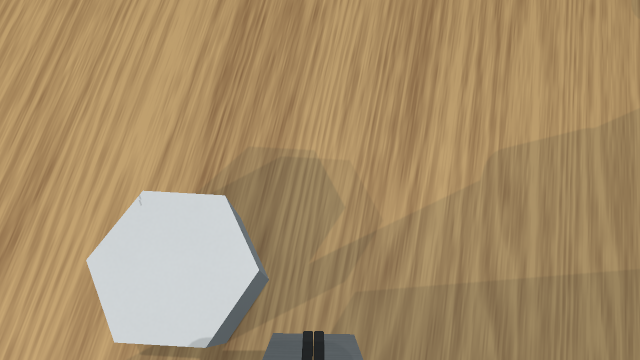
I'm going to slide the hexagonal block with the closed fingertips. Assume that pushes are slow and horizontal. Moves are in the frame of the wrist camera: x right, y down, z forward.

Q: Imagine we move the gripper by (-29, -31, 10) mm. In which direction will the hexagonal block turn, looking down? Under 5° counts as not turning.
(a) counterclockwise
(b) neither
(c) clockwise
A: a
